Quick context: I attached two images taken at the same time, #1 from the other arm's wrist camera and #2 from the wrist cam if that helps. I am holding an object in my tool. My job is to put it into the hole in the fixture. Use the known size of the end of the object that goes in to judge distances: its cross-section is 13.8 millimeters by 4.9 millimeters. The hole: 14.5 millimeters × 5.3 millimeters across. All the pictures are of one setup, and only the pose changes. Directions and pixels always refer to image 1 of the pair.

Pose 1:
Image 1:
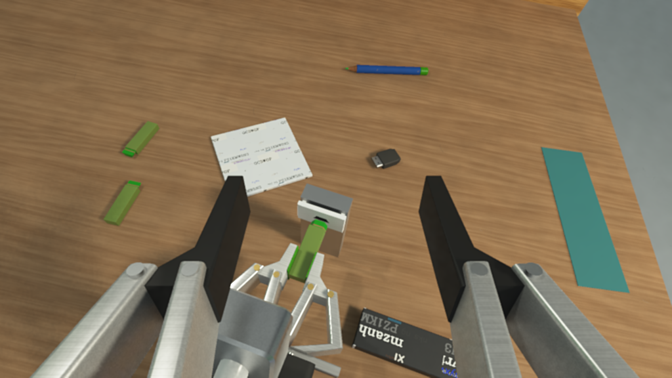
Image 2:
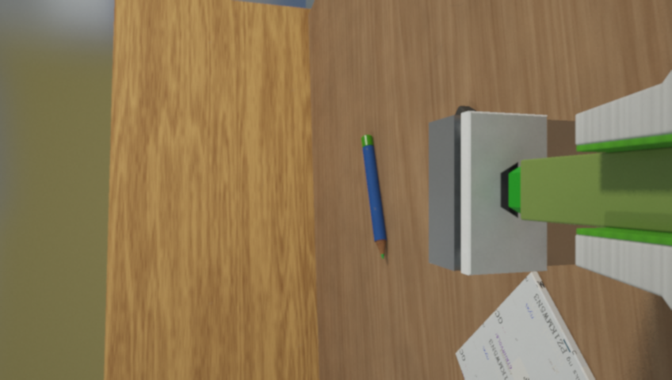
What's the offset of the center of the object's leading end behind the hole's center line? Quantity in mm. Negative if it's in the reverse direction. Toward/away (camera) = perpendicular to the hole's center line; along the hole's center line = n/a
0.0
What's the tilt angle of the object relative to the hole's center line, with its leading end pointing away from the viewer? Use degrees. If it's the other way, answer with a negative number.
0
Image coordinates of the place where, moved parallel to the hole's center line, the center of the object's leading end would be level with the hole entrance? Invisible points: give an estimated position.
(321, 219)
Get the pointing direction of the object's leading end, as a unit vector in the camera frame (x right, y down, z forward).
[0.32, -0.78, 0.53]

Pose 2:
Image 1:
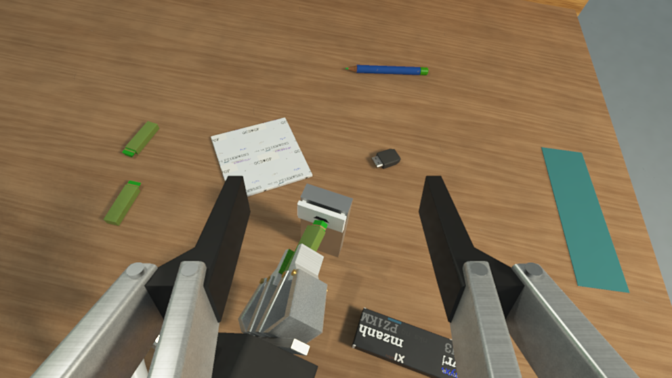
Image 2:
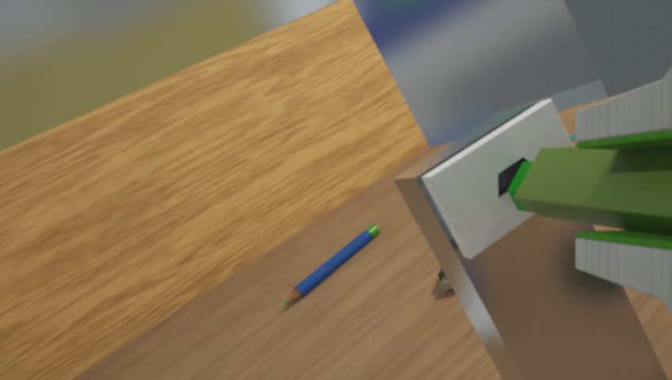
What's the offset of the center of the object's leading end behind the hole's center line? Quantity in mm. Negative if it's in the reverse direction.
+1.8
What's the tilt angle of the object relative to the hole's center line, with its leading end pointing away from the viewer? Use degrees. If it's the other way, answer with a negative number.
-2
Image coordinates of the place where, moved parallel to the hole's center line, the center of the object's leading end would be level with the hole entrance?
(320, 219)
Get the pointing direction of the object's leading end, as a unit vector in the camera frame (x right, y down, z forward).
[0.39, -0.78, 0.50]

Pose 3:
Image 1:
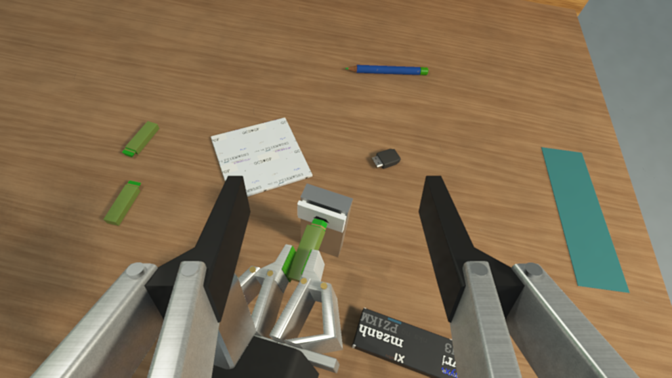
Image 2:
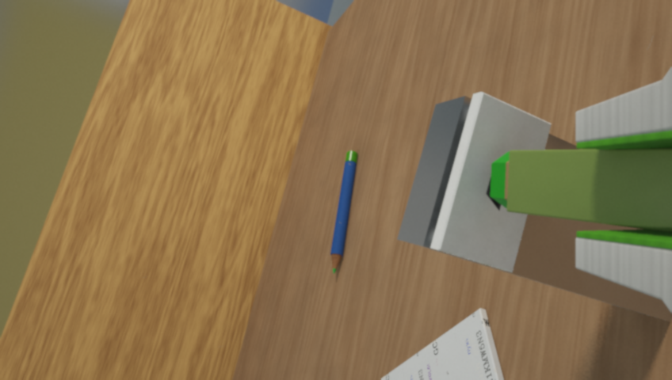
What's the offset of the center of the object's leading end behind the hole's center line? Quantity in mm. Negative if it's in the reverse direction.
-2.8
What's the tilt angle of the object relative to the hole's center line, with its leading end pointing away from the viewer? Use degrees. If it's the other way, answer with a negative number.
-8
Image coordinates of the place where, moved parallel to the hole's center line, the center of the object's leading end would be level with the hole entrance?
(320, 217)
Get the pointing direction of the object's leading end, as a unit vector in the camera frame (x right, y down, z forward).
[0.33, -0.85, 0.42]

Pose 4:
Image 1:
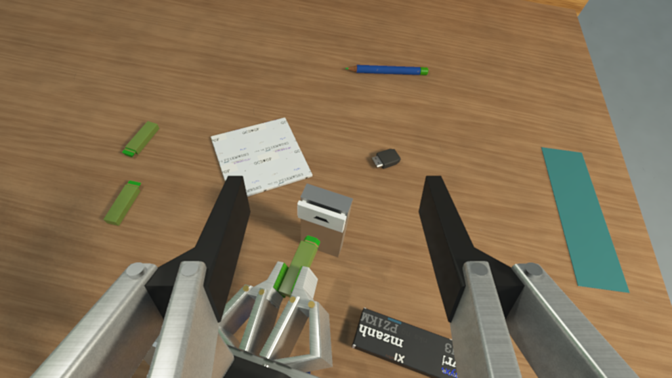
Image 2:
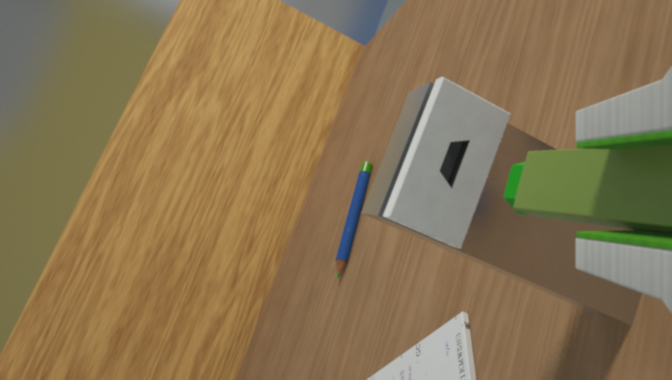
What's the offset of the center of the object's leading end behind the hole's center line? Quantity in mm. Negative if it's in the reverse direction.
+11.5
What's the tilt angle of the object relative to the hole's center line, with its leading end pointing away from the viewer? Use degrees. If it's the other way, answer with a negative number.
-2
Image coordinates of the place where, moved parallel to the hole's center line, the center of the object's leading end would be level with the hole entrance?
(318, 224)
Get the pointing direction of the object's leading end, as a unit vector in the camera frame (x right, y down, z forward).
[0.35, -0.79, 0.50]

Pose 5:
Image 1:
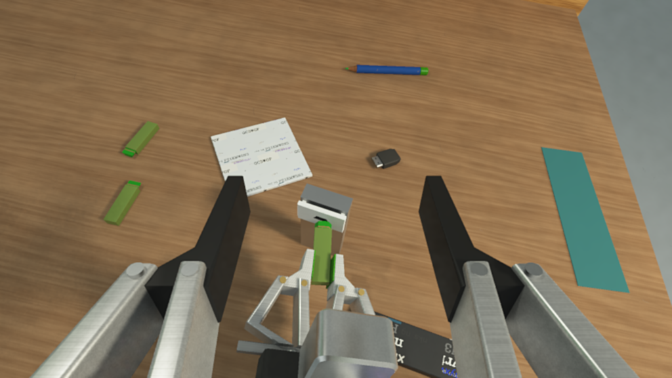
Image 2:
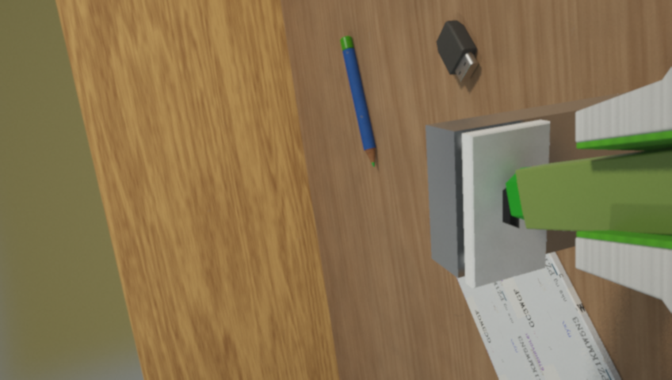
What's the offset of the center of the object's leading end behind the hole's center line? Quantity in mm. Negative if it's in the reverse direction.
-1.0
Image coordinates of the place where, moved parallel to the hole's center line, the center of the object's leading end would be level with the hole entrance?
(324, 219)
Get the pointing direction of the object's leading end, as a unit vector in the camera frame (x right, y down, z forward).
[0.03, -0.84, 0.54]
